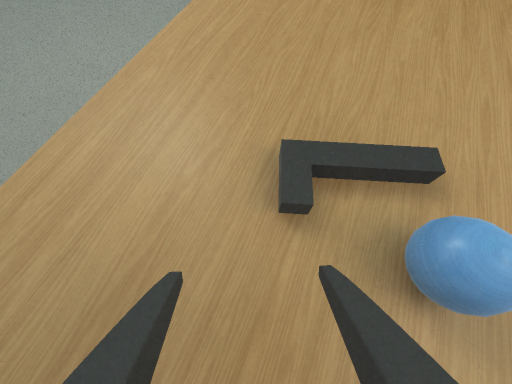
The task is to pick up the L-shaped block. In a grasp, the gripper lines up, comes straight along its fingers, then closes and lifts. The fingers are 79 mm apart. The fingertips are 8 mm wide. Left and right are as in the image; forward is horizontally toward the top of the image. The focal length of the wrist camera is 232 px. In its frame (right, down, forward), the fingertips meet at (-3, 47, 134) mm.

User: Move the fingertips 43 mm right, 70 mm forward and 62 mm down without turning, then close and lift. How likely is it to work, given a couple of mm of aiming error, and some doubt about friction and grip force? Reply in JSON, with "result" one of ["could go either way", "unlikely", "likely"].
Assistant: {"result": "likely"}
